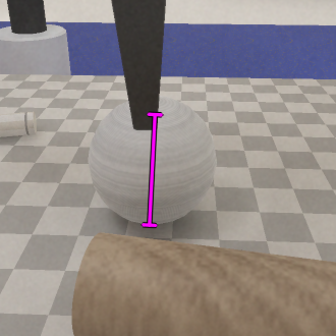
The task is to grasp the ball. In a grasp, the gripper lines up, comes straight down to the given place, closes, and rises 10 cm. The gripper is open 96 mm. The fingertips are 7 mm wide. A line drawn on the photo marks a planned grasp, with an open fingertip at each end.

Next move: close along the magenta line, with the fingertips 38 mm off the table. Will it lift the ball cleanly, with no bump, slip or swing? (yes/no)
yes
